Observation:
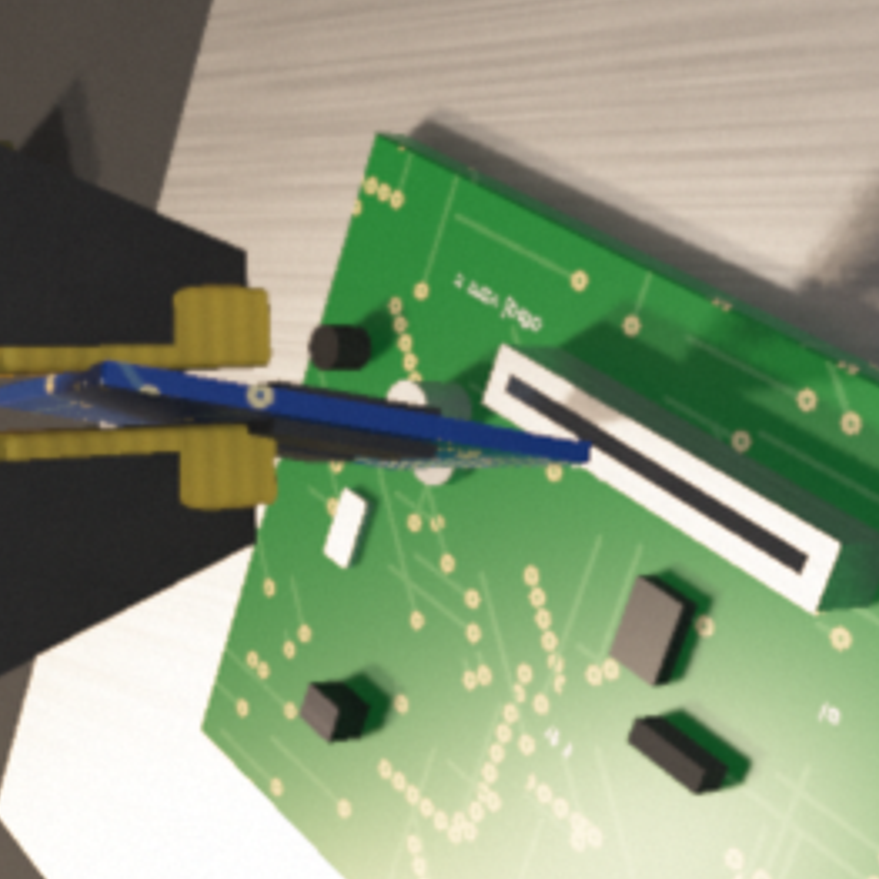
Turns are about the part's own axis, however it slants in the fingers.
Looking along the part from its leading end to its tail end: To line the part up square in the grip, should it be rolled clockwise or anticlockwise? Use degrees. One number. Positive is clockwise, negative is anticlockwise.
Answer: -2
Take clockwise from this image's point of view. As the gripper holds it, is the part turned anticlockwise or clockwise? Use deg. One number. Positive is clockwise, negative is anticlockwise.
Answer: -2
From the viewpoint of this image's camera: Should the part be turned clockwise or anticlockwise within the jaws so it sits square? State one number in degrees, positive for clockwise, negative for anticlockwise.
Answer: 2
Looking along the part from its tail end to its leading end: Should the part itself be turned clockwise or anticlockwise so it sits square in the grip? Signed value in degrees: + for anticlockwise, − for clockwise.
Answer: -2
